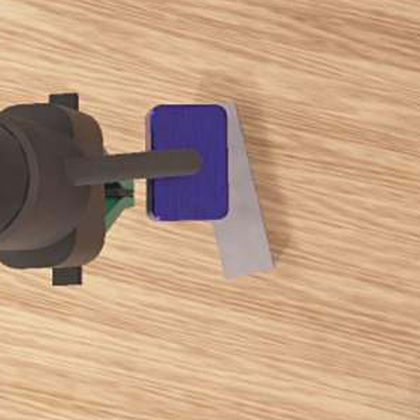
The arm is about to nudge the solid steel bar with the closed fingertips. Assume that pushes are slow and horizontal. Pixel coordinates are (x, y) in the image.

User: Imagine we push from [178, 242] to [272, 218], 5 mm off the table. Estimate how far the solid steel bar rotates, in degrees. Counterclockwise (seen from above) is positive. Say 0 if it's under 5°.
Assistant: 44
